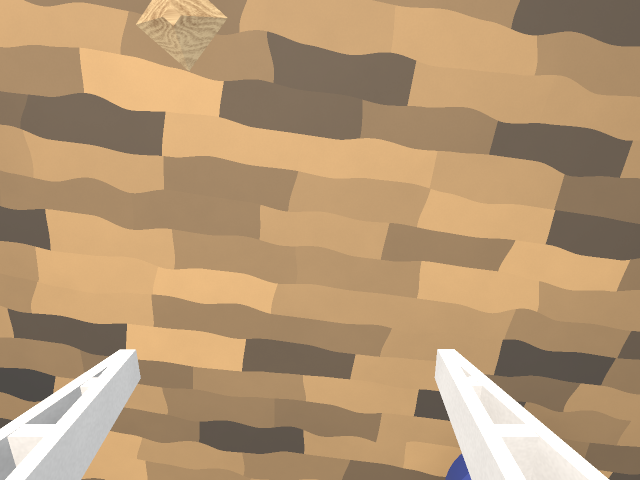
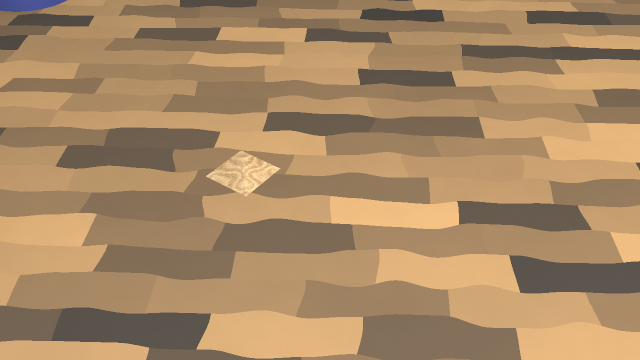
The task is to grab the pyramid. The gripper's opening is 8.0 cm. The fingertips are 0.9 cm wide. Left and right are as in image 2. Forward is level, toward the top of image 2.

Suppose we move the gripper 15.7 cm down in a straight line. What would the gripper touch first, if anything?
The table
